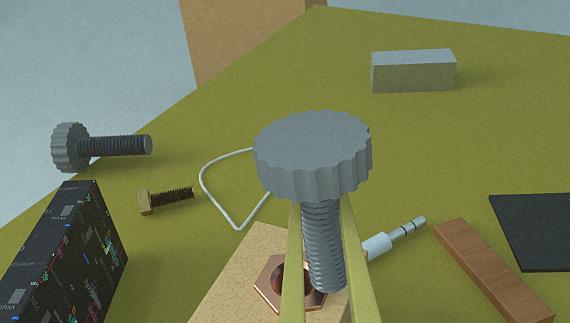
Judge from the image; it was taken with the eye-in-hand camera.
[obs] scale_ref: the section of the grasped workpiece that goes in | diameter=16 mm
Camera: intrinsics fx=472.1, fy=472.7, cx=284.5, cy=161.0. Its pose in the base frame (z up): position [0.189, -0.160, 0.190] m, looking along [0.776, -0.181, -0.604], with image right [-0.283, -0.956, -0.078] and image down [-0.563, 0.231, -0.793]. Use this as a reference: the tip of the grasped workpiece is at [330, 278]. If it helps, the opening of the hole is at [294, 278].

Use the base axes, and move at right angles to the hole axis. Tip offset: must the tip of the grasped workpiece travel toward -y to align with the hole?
no

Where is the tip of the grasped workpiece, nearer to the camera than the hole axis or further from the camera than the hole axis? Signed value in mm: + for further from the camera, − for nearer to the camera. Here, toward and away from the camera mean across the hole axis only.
-4.8

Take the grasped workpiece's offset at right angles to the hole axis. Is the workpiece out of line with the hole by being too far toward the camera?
Yes

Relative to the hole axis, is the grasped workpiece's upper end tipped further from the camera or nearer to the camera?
further

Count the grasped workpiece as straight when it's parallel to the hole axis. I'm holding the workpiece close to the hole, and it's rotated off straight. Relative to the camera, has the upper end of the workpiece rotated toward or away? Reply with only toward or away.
away

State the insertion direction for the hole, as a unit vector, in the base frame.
[0.00, 0.00, -1.00]

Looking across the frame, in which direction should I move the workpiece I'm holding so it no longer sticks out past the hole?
To the left.

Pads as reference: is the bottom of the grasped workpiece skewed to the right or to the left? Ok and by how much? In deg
right, 7.4°

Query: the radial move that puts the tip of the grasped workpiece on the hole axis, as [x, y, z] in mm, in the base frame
[8.6, 12.5, 0.0]

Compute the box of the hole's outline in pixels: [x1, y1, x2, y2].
[274, 263, 314, 295]

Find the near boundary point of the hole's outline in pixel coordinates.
[294, 295]

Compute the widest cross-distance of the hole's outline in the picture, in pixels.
39 px

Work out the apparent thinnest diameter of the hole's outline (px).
31 px

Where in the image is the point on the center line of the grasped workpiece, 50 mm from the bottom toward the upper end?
[316, 176]

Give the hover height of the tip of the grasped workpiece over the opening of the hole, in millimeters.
4.7 mm

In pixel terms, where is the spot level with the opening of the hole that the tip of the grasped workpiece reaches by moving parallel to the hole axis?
[330, 286]
